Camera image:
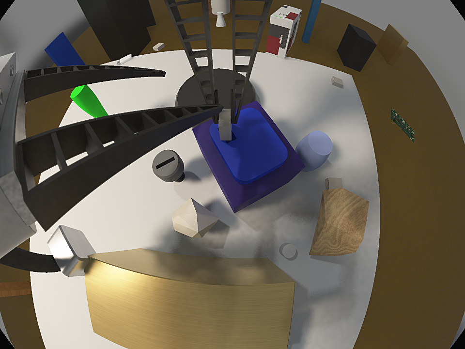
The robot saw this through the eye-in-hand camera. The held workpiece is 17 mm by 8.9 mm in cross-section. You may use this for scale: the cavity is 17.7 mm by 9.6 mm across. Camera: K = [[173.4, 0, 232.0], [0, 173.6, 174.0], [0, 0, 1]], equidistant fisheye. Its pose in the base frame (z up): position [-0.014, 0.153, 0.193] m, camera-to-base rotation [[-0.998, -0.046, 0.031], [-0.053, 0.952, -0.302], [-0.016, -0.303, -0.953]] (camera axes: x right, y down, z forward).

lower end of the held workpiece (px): [226, 131]
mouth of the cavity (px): [227, 133]
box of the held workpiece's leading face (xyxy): [220, 123, 231, 140]
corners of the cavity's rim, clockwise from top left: [217, 128], [227, 123], [237, 138], [226, 143]
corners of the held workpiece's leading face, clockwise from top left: [221, 123], [231, 123], [231, 140], [220, 140]
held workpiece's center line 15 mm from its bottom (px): [225, 121]
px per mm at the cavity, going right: 1.2
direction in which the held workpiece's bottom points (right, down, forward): [0.02, 0.30, 0.95]
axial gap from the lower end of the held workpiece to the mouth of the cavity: 0.1 mm
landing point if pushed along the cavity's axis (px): [226, 131]
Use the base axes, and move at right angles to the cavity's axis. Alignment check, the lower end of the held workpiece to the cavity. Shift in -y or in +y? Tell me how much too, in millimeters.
1.4 mm +y
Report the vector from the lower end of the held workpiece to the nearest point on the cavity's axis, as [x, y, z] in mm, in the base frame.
[-0.8, 1.4, 0.0]
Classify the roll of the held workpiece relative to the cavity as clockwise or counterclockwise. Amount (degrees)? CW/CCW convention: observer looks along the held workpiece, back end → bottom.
29.4° clockwise
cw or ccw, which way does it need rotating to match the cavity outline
ccw
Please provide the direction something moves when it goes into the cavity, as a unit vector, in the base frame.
[0.00, 0.00, -1.00]
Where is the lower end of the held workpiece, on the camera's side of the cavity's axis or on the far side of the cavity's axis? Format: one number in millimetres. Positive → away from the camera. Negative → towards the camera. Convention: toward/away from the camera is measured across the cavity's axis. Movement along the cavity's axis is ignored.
1.5
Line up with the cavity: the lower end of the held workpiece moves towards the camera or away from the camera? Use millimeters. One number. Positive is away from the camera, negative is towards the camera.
-1.5
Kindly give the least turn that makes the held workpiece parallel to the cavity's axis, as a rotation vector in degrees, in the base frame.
[0, 0, 0]
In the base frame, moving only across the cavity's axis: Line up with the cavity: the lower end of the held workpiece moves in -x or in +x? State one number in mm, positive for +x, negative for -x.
-0.8
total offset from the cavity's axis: 1.6 mm
